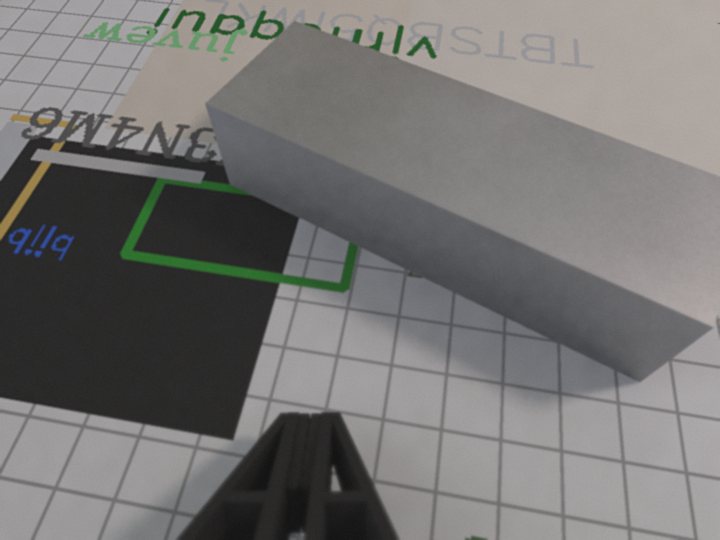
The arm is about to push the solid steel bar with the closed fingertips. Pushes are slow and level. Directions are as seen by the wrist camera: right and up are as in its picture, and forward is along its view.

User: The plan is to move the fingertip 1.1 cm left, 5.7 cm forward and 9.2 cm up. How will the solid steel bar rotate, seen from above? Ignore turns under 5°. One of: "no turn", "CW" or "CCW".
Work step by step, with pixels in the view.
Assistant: The push goes from (311, 433) to (295, 94).
In the view, it goes mostly up.
The center of mass is at (451, 185). Projected to the push's height, it's at (447, 203).
The push's line passes left of the center of mass.
Pushing up, left of the center of mass, turns it clockwise.
Answer: CW

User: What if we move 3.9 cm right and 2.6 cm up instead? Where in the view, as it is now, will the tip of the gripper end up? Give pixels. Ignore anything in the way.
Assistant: (491, 311)

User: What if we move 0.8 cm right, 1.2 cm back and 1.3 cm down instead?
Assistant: (344, 518)
